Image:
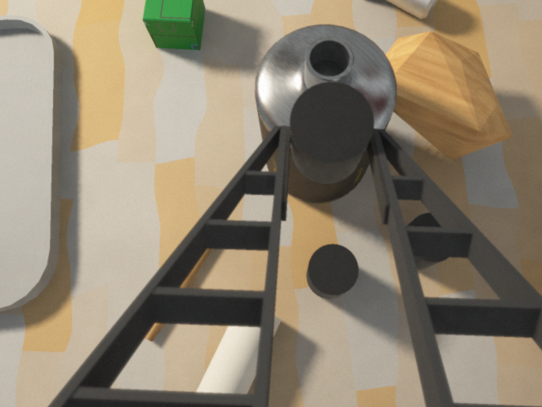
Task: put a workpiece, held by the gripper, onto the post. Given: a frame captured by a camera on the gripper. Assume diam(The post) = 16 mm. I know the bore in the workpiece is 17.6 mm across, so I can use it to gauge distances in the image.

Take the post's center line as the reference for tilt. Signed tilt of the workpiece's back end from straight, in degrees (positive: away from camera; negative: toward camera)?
-5°
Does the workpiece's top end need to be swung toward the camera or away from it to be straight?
The top end needs to be swung away from the camera.
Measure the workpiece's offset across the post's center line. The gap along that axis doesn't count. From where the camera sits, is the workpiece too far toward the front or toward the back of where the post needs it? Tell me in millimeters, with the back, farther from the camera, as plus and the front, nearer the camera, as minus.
-32.0 mm
